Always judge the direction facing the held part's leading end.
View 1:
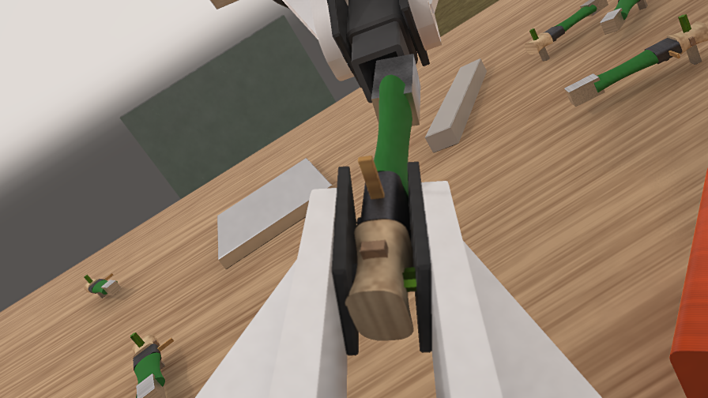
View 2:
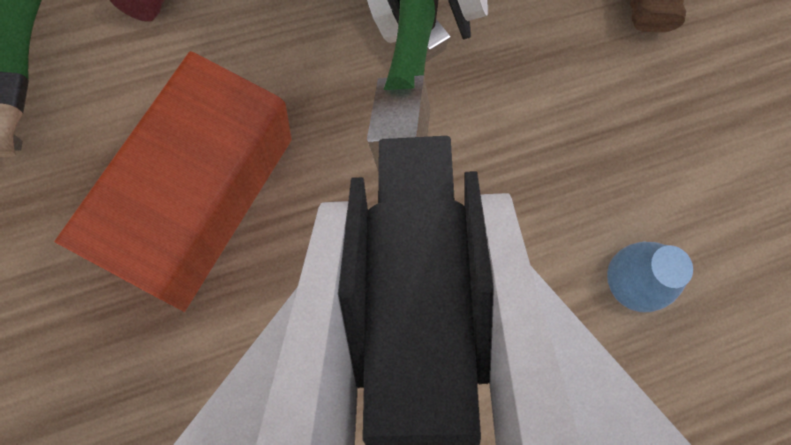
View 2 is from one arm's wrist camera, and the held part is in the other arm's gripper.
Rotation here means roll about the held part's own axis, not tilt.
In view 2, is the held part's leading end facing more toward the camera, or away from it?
toward
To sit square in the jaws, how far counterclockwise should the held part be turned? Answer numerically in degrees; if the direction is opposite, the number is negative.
+9.8
